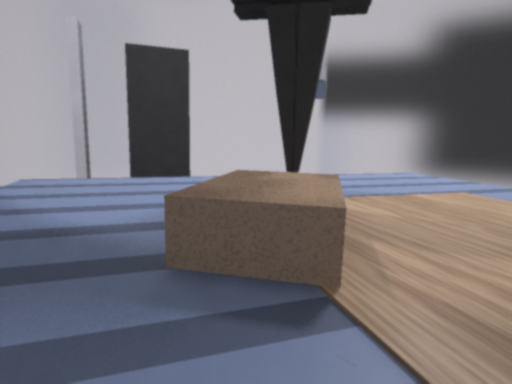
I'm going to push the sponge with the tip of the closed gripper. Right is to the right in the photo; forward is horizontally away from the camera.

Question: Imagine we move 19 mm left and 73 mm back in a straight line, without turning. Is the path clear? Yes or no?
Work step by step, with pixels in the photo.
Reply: Path of the gripper's tip: [292, 173] to [273, 187]
Height above the table: 23 mm to 23 mm
After 34 mm, a finger hits the sponge at [286, 172].
Answer: No
